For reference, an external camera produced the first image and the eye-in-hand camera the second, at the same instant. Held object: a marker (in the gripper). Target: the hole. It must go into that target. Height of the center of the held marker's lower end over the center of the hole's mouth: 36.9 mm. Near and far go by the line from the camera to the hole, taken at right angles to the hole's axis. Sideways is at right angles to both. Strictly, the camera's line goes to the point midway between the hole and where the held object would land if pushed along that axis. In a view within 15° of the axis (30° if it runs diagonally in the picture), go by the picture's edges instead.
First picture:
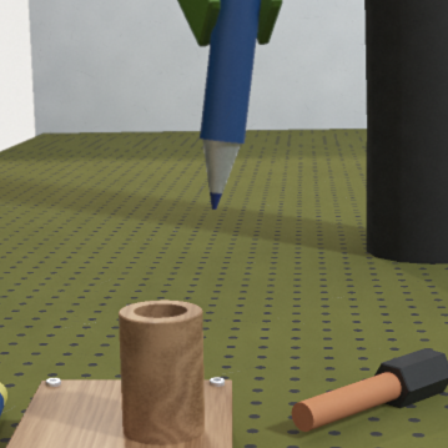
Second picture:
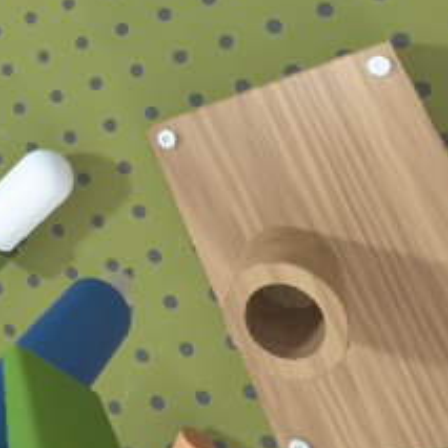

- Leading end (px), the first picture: [214, 209]
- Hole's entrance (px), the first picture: [160, 310]
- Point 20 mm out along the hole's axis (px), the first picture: [158, 249]
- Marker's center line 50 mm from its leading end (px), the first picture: [234, 31]
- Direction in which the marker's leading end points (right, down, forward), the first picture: [-0.10, 0.98, 0.14]
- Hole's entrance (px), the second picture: [284, 321]
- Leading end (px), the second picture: [130, 271]
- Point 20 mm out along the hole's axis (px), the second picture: [280, 353]
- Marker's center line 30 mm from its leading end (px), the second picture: [74, 338]
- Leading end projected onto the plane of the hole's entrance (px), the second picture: [164, 231]
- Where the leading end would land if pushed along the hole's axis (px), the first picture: [216, 333]
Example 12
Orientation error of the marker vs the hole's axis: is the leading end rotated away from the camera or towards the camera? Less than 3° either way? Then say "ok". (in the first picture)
Towards
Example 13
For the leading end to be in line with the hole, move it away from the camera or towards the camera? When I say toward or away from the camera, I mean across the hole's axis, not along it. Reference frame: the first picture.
Away
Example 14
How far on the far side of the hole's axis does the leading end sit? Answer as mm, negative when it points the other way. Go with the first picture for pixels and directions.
-27.3
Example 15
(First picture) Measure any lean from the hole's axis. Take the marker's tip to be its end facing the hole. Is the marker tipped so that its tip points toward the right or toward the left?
Its tip points toward the left.
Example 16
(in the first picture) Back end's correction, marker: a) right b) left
b
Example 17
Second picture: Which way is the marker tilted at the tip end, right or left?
Right
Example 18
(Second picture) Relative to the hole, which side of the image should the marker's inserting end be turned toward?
Left
